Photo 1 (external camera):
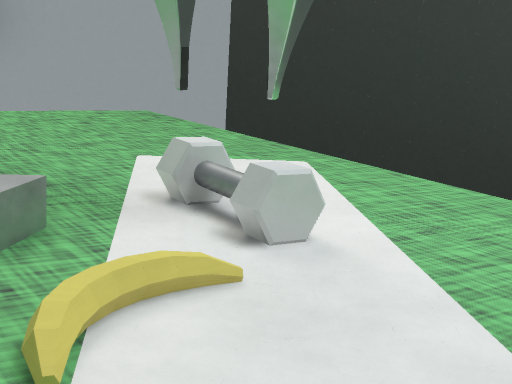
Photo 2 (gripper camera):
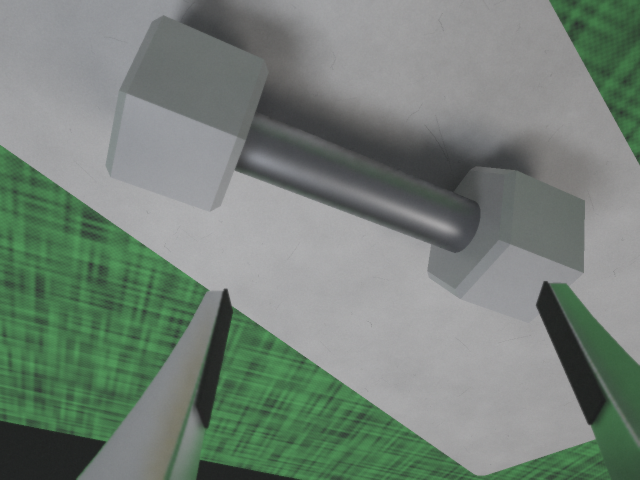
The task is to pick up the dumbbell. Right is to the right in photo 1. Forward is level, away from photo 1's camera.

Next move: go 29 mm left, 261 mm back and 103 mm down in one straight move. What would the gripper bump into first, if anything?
The banana
